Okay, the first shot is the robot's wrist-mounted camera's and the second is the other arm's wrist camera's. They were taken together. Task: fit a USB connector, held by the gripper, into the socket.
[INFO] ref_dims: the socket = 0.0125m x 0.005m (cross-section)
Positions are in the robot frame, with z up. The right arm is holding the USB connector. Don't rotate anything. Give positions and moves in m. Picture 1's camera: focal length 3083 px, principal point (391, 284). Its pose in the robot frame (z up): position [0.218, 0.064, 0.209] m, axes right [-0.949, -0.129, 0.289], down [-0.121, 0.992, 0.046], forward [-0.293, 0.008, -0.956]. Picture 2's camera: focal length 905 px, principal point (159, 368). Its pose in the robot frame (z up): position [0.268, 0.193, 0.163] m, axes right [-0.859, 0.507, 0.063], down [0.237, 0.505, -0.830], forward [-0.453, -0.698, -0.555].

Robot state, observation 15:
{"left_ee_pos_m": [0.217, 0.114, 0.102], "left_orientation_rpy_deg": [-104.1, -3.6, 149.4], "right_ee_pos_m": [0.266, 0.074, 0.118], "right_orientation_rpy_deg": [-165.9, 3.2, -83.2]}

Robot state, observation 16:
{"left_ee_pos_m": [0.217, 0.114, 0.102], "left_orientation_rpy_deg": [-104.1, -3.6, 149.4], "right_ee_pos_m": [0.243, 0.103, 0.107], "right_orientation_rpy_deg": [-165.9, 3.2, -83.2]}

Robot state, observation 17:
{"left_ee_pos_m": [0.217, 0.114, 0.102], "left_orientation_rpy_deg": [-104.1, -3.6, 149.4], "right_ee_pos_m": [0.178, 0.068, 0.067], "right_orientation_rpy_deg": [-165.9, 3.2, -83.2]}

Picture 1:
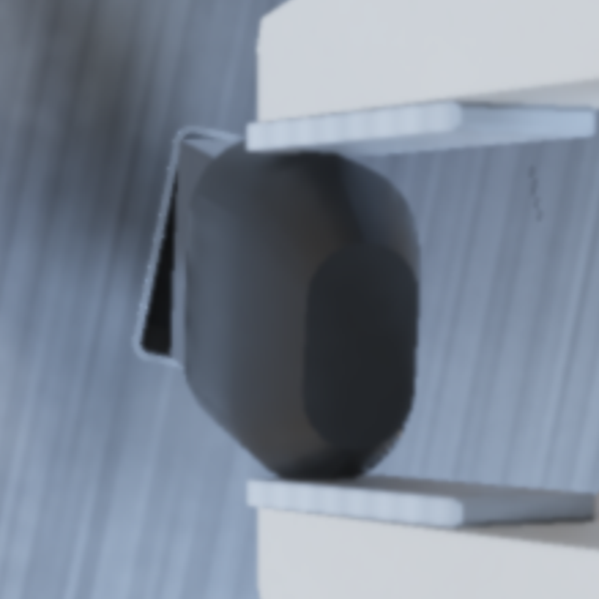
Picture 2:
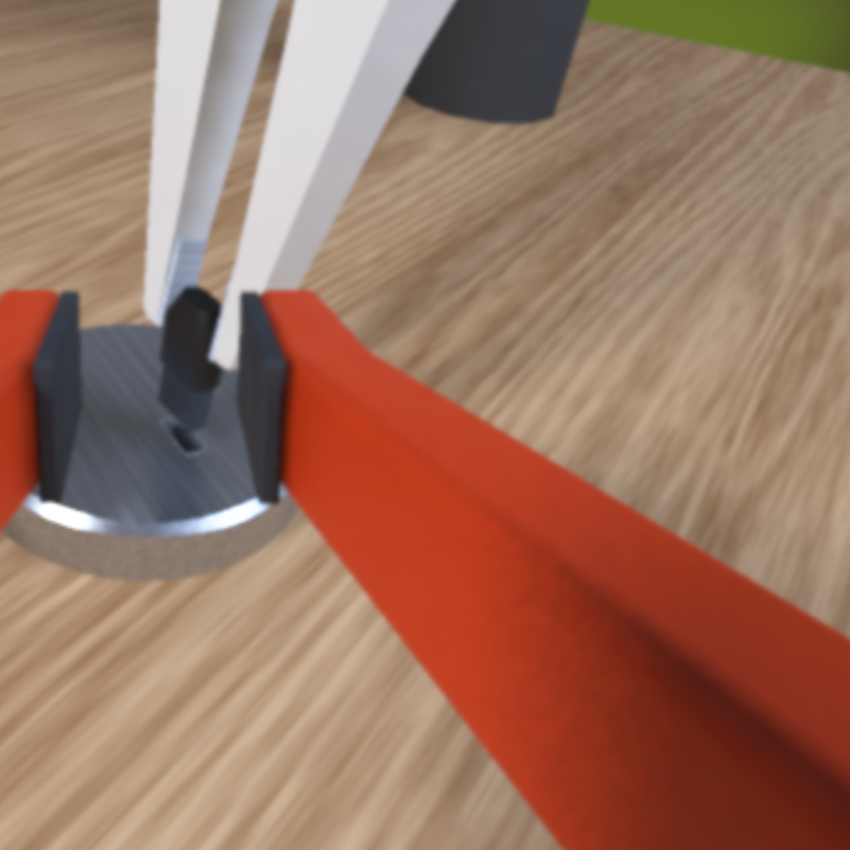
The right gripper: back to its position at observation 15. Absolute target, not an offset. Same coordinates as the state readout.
[0.266, 0.074, 0.118]
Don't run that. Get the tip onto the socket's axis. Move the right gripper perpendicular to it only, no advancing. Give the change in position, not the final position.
[-0.001, 0.000, 0.000]
